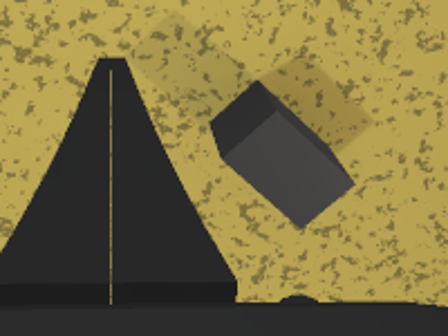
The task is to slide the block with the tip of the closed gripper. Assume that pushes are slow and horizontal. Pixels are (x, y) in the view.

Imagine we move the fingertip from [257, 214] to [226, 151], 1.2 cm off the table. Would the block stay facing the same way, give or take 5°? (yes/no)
no
